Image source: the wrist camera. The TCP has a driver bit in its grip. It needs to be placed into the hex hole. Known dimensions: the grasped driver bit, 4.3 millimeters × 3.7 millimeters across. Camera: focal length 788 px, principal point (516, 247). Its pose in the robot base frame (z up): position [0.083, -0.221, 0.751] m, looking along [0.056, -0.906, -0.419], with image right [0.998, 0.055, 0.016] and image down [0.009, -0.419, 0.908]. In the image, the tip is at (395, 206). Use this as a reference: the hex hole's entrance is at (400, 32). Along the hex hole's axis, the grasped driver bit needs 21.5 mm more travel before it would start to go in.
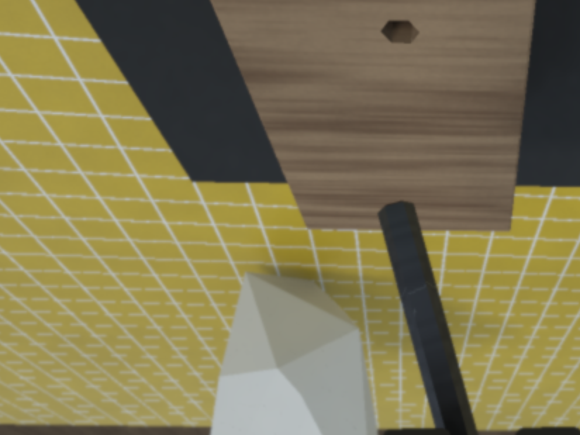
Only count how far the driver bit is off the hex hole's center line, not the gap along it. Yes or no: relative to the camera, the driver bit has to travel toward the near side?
Yes

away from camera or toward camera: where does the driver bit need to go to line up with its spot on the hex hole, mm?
toward camera, 4.1 mm

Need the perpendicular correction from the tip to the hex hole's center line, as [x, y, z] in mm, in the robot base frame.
[-0.1, 4.2, 0.0]

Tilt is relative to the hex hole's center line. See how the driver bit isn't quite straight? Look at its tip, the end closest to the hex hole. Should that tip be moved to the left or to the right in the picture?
Right

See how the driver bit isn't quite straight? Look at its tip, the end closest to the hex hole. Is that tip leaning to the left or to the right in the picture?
Left

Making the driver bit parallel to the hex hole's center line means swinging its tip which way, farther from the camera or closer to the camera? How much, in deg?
farther, 11 degrees

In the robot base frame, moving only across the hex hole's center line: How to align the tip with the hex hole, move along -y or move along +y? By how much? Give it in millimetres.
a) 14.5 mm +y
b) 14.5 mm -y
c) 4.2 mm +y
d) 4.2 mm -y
c

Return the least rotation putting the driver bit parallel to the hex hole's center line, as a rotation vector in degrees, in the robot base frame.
[-13, -16, 0]
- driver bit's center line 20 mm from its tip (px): (441, 377)
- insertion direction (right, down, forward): [-0.02, -0.91, 0.42]
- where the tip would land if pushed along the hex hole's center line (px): (403, 54)
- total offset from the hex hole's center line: 4.2 mm
